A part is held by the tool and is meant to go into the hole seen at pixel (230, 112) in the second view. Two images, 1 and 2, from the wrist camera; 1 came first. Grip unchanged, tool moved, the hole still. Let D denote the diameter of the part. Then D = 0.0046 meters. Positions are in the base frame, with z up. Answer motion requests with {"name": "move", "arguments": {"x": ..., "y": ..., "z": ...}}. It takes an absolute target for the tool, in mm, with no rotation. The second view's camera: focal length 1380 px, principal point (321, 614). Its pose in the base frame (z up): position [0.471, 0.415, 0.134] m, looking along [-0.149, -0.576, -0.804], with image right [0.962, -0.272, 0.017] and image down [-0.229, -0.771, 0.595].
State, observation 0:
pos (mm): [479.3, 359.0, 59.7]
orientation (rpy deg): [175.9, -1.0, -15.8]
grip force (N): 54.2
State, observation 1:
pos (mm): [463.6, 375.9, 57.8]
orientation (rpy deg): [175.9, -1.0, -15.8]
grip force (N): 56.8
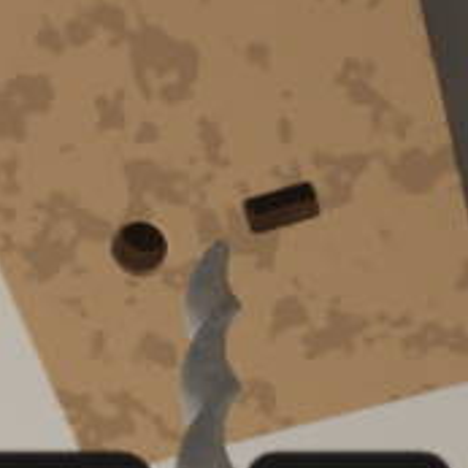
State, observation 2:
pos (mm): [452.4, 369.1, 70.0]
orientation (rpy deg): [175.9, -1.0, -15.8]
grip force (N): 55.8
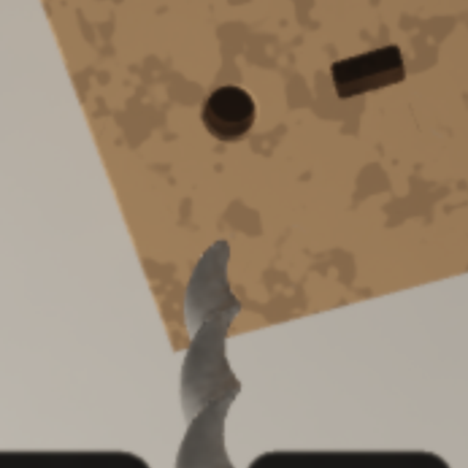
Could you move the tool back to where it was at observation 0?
{"name": "move", "arguments": {"x": 479.3, "y": 359.0, "z": 59.7}}

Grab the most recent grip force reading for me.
55.8 N

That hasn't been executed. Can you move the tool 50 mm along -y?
{"name": "move", "arguments": {"x": 452.4, "y": 319.1, "z": 70.0}}

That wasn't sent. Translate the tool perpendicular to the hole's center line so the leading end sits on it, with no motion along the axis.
{"name": "move", "arguments": {"x": 452.7, "y": 370.2, "z": 70.0}}
